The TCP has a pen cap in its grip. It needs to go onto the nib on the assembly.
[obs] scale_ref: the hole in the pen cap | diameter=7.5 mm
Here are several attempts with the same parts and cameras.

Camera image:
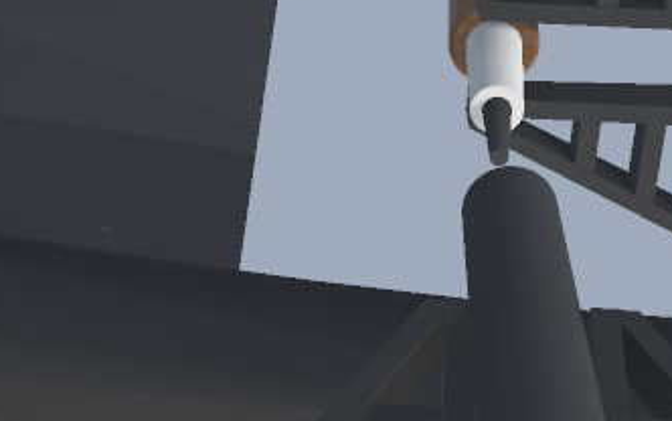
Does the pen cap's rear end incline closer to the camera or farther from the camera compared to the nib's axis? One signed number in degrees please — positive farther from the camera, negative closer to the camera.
-9

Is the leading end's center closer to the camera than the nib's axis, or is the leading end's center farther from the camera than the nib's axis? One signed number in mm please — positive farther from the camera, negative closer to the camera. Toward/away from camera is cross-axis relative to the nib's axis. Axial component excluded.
-1.0

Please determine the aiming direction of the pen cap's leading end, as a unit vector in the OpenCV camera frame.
[0.02, -0.41, 0.91]

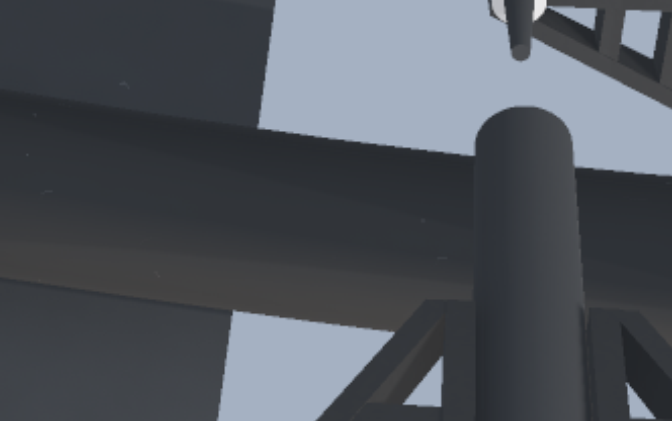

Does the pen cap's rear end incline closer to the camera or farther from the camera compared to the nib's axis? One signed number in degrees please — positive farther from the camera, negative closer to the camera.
0

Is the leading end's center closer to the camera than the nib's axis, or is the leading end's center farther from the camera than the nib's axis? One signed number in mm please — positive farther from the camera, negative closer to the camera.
1.6

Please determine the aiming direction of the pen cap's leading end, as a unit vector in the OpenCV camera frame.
[0.05, -0.62, 0.78]

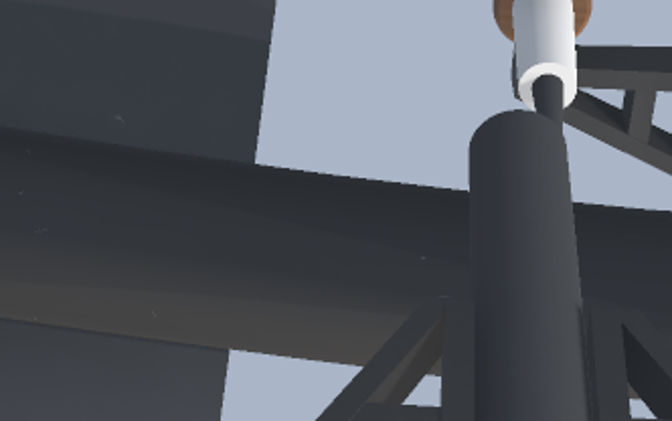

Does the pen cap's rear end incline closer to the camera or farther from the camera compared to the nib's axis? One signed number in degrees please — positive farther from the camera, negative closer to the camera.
-1

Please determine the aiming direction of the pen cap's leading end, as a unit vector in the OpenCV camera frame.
[0.04, -0.61, 0.79]
